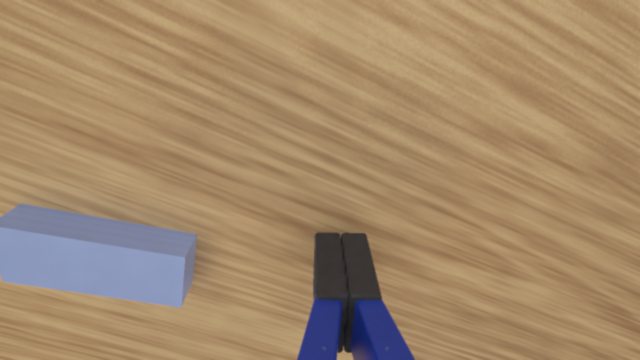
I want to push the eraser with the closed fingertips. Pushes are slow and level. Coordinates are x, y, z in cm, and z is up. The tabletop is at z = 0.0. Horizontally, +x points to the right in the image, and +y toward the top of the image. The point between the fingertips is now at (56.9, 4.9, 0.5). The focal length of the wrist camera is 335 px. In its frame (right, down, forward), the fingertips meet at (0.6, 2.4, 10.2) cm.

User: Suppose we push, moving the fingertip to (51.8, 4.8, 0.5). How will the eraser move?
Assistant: It slides along with almost no turn.

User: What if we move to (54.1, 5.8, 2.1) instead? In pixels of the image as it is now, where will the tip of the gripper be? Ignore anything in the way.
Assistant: (228, 276)

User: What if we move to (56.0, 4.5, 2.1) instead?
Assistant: (308, 313)

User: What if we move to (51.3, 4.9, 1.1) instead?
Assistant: (141, 275)

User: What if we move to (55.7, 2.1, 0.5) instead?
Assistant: (300, 322)
